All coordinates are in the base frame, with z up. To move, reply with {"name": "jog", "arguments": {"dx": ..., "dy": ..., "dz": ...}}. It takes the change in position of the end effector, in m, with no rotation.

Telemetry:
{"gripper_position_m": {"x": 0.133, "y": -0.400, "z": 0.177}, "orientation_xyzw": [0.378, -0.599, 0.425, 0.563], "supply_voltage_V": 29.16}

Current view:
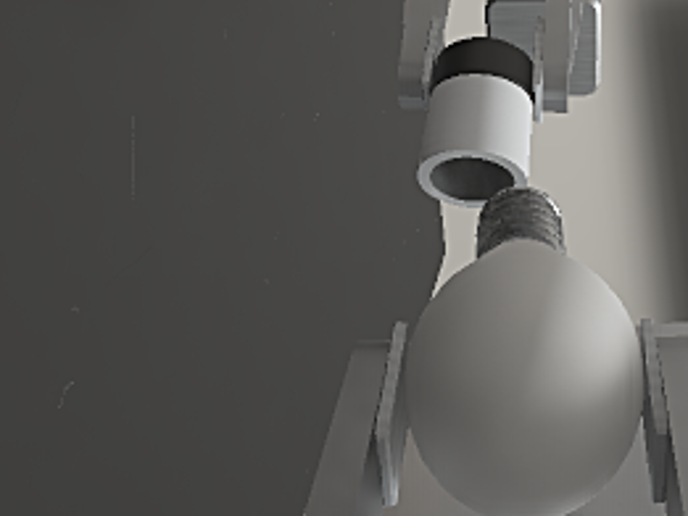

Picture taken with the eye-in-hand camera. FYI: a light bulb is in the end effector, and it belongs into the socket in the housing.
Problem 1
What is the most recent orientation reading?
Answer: [0.378, -0.599, 0.425, 0.563]
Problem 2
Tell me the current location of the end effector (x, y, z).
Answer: {"x": 0.133, "y": -0.400, "z": 0.177}
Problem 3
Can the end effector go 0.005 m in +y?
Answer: {"name": "jog", "arguments": {"dx": 0.000, "dy": 0.005, "dz": 0.000}}
